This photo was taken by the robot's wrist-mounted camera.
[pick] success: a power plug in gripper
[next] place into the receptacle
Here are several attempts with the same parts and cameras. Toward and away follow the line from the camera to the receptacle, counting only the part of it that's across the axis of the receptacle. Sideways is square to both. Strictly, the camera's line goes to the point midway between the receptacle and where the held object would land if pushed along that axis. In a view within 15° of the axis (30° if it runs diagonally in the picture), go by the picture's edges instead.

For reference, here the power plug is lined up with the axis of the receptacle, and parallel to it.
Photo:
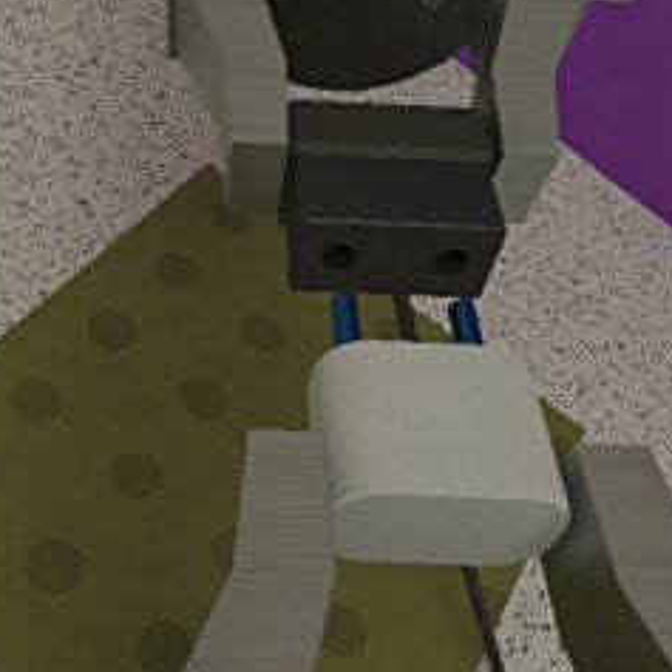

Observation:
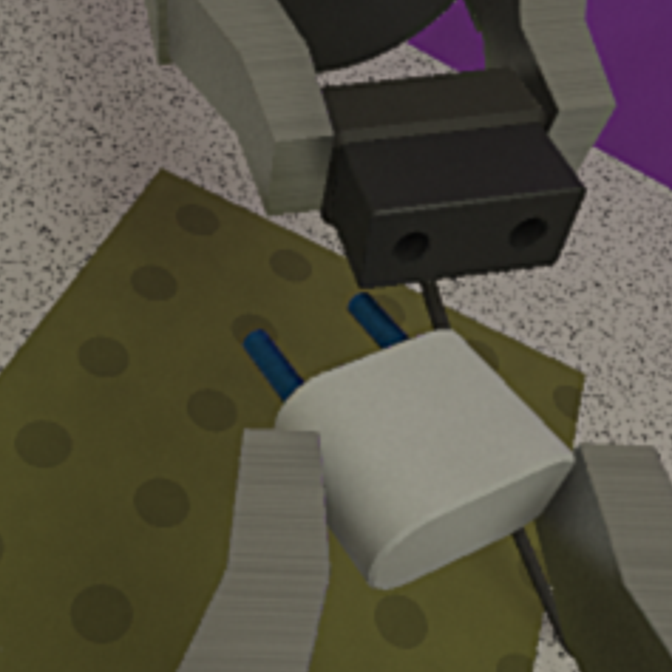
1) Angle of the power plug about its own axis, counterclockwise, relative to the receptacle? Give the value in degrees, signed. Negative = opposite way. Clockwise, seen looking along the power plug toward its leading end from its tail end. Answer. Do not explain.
-1

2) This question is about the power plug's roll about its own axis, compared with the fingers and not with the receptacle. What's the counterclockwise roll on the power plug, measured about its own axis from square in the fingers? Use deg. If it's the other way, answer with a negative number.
3

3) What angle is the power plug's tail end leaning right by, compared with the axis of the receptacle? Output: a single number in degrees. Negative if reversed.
15

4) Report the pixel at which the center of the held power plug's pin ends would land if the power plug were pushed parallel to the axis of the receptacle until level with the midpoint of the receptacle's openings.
(299, 297)

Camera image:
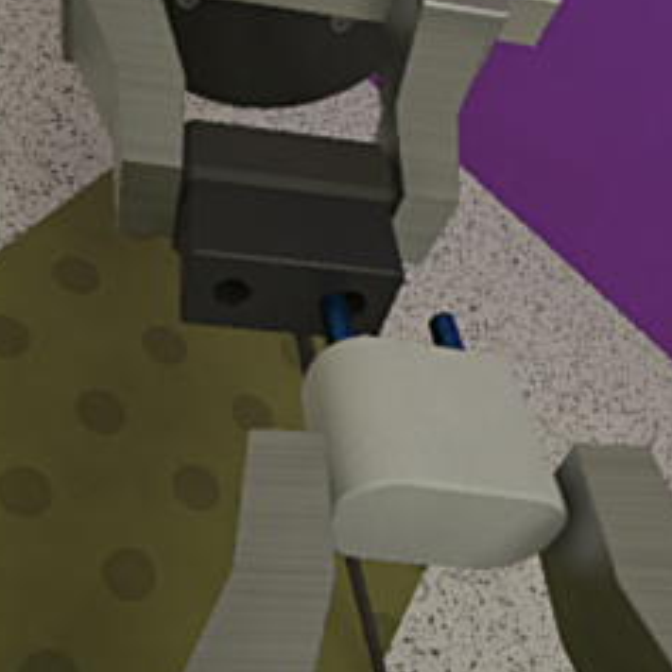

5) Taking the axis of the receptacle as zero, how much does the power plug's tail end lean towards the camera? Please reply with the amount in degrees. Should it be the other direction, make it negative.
3

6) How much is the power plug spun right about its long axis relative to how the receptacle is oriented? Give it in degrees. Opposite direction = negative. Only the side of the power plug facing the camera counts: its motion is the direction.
5

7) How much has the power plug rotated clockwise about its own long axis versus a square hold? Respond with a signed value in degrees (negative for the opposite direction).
11

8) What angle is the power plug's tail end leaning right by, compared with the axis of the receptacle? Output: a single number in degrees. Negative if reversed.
1

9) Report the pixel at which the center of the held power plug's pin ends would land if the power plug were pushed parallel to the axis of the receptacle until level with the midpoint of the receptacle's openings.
(386, 309)

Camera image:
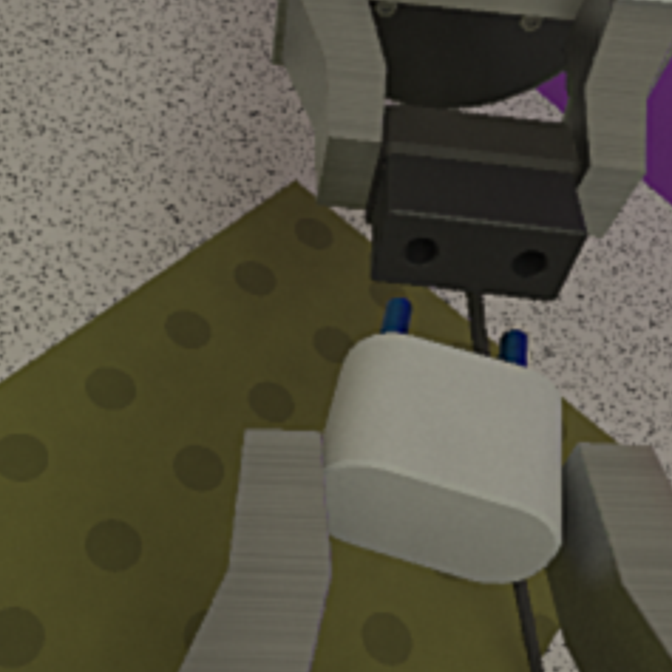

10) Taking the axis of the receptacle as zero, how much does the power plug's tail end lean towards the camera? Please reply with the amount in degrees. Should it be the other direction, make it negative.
5

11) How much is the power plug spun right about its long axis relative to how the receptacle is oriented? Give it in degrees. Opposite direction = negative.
4

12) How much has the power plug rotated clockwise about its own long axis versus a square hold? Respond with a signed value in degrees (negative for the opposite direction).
4

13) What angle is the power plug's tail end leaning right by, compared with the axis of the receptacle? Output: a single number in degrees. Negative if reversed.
-7

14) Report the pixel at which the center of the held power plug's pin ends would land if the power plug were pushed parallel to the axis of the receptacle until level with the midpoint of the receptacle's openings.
(451, 255)
